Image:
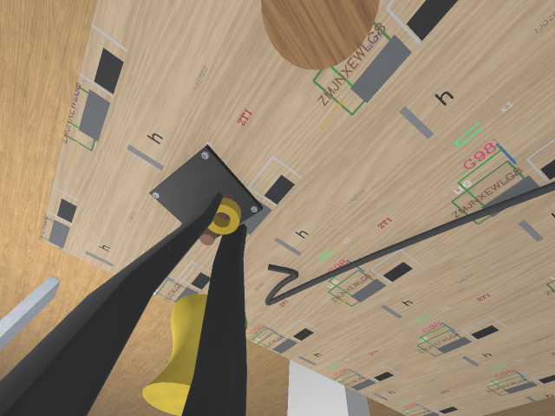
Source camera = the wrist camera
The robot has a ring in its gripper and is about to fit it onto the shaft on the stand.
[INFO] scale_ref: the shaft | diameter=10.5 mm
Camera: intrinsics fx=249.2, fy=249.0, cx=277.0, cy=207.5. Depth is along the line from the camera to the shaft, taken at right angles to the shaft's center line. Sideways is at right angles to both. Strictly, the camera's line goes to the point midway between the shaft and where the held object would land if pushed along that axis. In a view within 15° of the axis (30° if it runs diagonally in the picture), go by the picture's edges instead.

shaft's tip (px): [206, 240]
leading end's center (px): [224, 212]
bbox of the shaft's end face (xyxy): [199, 234, 213, 245]
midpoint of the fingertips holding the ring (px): [222, 216]
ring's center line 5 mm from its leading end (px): [223, 216]
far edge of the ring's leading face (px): [218, 224]
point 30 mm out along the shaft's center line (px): [191, 269]
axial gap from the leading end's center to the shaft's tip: 6.3 mm
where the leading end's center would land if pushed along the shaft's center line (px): [227, 207]
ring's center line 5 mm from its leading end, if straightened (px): [222, 216]
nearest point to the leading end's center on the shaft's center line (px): [204, 245]

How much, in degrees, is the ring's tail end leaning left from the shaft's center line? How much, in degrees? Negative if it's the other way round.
-2.4

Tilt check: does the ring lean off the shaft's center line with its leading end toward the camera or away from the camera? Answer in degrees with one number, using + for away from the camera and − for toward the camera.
5.2

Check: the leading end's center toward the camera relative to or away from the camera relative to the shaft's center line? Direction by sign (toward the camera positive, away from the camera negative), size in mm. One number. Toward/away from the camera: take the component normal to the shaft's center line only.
34.8

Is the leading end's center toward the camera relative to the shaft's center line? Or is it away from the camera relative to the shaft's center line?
toward
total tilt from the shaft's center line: 5.8°
